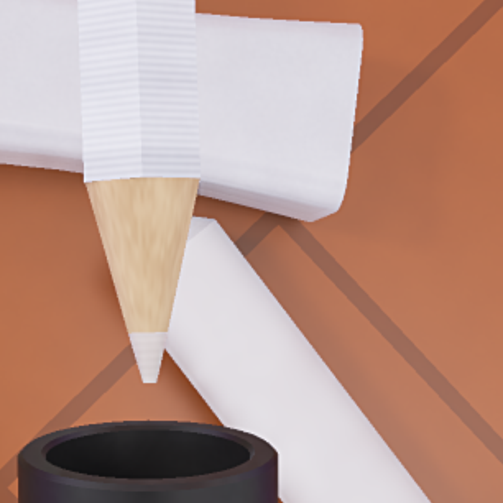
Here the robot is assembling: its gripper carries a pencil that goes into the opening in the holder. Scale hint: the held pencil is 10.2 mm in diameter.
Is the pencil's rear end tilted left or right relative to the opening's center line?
Left
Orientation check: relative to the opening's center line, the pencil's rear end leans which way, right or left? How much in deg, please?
Left, 2 deg
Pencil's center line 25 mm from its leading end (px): (138, 59)
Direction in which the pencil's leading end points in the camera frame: [0.04, 1.00, -0.01]
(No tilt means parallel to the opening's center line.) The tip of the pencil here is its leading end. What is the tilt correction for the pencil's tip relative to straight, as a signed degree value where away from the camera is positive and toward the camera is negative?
+10°
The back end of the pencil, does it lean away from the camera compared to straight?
Yes
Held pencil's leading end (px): (149, 382)
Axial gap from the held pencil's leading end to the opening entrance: 5 mm
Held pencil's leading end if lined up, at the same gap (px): (147, 384)
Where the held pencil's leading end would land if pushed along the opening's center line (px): (150, 448)
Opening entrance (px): (147, 450)
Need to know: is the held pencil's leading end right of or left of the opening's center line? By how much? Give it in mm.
0 mm
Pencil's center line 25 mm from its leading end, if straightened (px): (147, 55)
